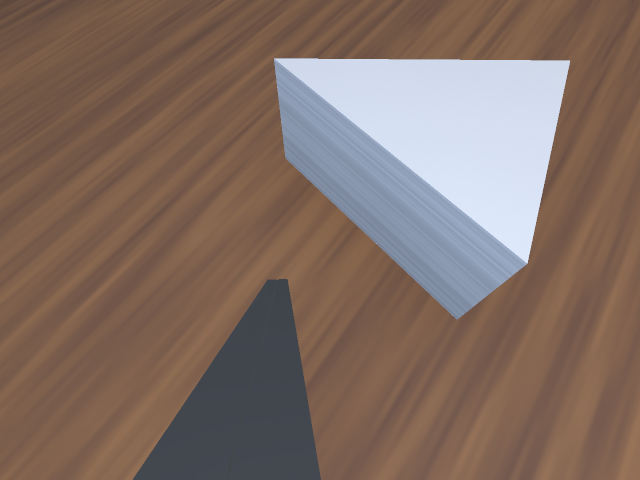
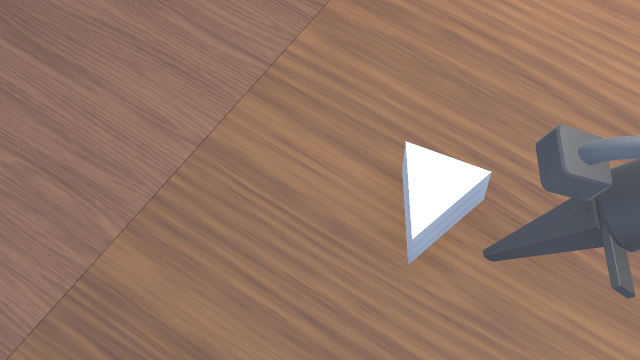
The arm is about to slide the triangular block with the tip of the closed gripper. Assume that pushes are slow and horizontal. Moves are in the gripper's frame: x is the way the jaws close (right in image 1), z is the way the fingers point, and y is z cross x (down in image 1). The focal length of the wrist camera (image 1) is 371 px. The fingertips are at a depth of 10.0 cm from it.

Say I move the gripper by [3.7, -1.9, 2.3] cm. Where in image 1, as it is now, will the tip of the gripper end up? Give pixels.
[401, 201]

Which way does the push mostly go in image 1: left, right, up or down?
right

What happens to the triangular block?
It slides along with almost no turn.

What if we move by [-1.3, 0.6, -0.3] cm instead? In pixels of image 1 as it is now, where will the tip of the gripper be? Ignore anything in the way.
[230, 320]
